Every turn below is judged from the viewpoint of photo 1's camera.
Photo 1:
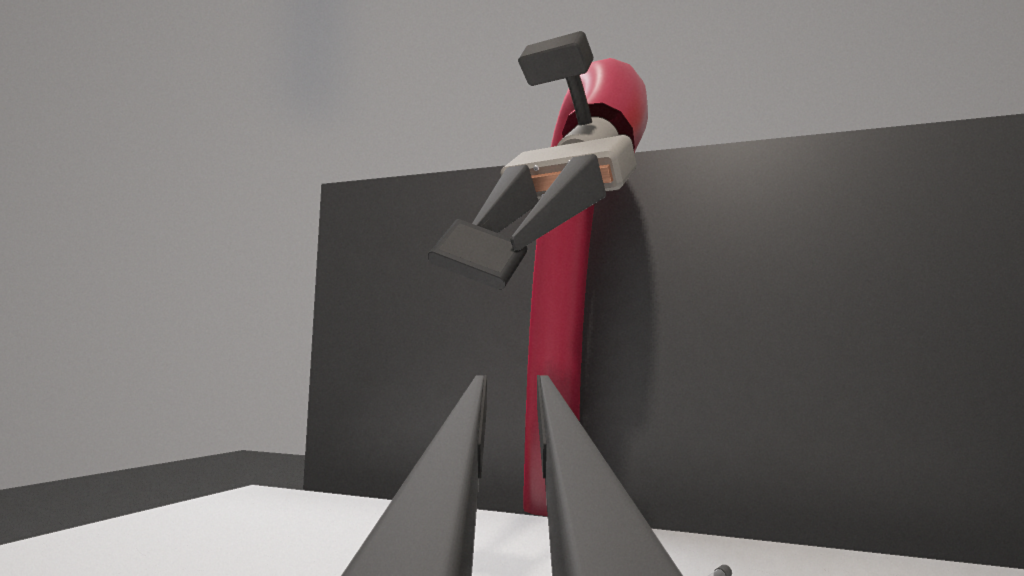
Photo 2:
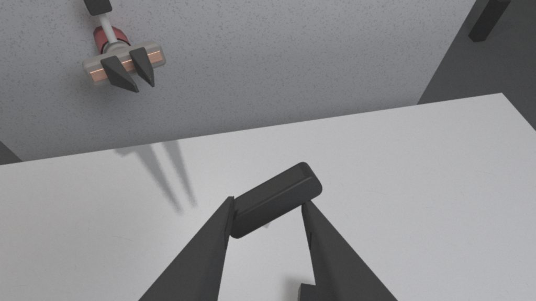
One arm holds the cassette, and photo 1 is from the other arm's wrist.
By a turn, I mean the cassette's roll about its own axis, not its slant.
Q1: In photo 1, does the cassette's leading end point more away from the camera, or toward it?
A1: toward
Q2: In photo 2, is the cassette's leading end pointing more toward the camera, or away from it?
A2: away
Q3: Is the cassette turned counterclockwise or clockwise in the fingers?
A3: clockwise
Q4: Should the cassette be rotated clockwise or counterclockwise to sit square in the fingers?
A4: counterclockwise
